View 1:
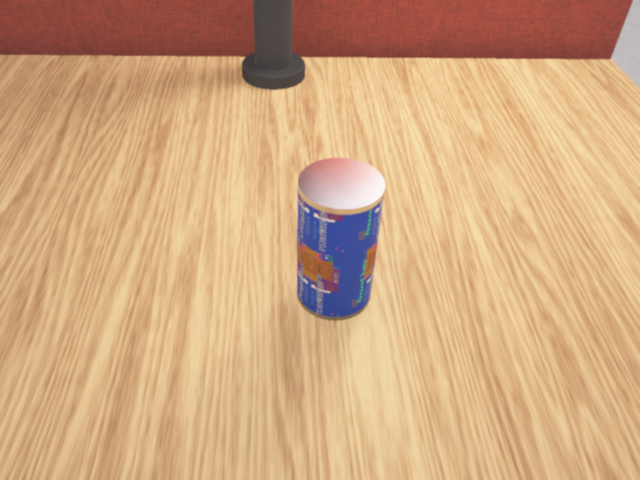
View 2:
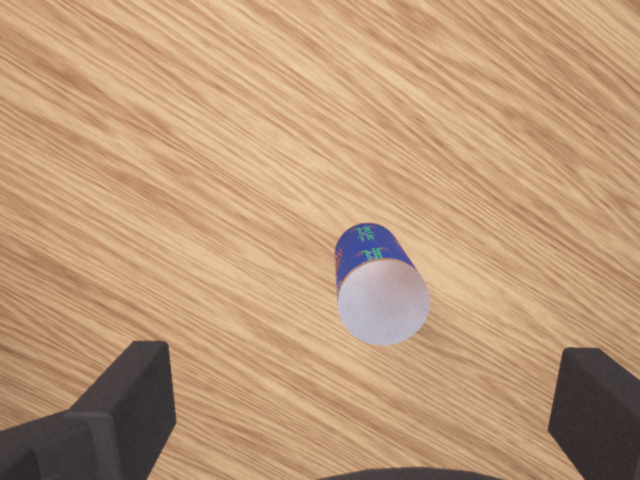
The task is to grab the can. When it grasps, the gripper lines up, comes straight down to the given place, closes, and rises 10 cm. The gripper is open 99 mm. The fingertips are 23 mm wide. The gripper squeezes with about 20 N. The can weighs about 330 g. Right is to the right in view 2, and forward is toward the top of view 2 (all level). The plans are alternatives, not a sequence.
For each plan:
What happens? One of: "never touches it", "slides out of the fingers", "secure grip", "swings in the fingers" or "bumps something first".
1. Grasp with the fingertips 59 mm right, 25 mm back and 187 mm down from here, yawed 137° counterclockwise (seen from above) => slides out of the fingers
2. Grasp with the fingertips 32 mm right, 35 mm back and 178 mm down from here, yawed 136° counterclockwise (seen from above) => secure grip
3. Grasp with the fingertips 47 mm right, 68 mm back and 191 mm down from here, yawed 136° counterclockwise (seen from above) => bumps something first
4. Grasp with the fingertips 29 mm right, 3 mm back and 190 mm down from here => never touches it
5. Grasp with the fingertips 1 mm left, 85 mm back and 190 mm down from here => bumps something first
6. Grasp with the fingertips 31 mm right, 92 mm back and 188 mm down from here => slides out of the fingers
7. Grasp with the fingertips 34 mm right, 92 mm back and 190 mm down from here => slides out of the fingers
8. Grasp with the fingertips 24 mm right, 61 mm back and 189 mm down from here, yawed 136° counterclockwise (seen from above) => secure grip
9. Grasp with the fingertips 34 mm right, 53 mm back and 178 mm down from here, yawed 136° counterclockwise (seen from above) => secure grip
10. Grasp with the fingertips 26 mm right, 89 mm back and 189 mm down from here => slides out of the fingers
